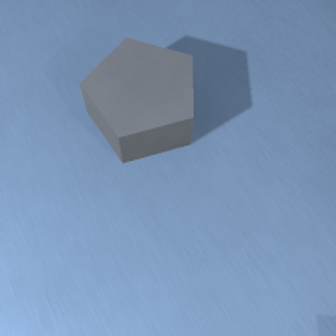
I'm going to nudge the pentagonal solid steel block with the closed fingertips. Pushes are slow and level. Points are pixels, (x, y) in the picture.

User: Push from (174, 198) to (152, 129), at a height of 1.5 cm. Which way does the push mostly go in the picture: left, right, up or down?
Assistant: up

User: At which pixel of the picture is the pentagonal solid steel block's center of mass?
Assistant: (143, 99)

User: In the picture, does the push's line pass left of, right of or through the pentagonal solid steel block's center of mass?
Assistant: Through it

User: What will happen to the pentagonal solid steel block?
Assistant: It slides along with almost no turn.
